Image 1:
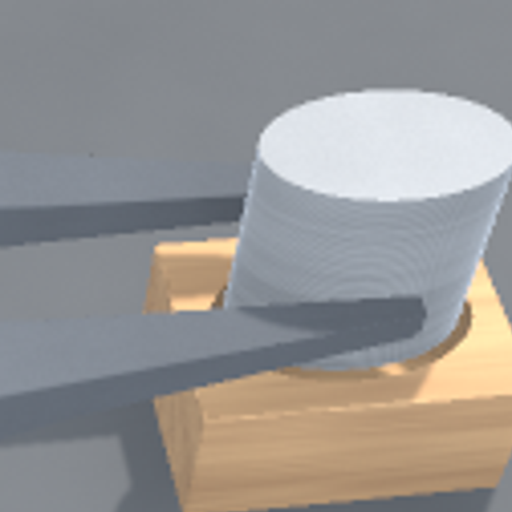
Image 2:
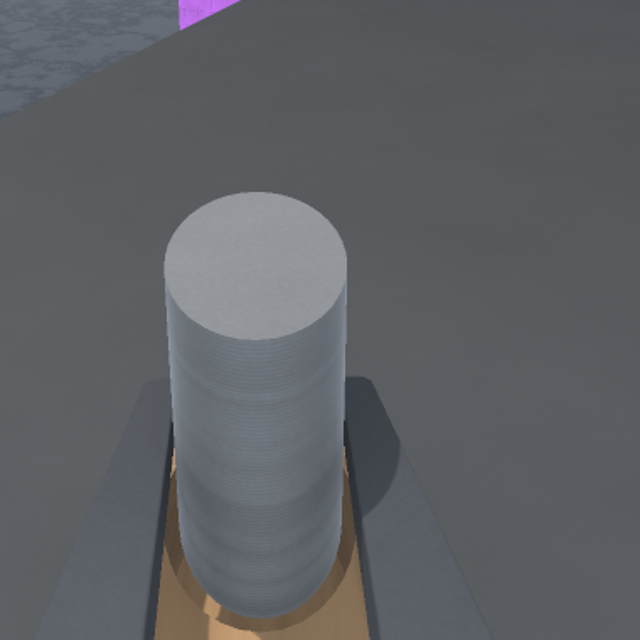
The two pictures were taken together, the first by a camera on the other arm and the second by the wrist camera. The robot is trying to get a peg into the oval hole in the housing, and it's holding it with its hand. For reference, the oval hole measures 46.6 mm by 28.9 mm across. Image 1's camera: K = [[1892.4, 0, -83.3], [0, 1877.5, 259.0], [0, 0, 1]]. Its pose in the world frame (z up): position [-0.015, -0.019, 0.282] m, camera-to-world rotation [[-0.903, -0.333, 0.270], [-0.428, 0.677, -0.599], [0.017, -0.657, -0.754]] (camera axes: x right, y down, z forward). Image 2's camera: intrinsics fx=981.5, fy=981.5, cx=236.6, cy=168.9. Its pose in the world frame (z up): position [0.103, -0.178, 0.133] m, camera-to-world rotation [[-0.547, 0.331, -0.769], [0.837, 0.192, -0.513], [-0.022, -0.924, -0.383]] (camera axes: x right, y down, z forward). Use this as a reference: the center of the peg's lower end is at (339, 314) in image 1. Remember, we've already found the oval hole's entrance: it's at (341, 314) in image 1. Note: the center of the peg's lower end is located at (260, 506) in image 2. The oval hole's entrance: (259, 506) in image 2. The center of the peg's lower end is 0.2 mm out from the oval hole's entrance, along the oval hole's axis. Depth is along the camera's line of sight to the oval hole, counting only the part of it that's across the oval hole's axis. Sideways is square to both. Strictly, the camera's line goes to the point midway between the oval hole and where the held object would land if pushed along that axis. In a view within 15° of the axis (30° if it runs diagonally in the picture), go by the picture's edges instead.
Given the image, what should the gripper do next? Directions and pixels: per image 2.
It's lined up and straight, so guide it straight in.
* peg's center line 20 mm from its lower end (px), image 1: (362, 238)
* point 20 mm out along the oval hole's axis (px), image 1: (363, 239)
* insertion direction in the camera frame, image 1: [-0.02, 0.66, 0.75]
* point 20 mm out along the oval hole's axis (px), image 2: (257, 395)
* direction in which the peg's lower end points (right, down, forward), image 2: [0.02, 0.92, 0.38]
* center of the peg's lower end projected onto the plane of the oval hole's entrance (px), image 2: (260, 507)
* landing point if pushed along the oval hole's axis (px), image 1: (339, 315)
